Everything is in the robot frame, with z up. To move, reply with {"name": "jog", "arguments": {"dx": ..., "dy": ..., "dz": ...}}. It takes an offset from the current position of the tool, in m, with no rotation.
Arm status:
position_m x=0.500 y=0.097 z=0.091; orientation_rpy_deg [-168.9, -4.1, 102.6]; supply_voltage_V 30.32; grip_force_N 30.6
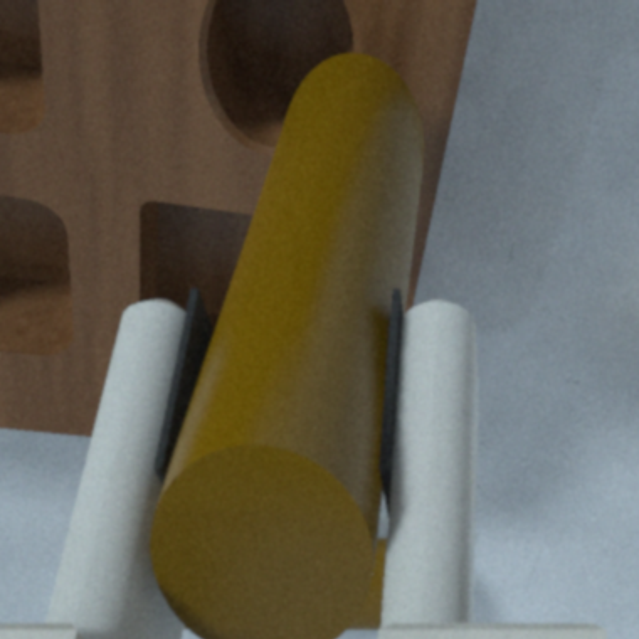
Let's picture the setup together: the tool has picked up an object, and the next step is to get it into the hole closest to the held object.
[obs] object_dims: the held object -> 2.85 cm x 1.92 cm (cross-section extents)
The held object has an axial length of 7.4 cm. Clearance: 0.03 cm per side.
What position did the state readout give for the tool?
x=0.500 y=0.097 z=0.091

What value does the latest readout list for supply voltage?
30.32 V

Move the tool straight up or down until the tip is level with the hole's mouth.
{"name": "jog", "arguments": {"dx": 0.000, "dy": 0.000, "dz": -0.009}}
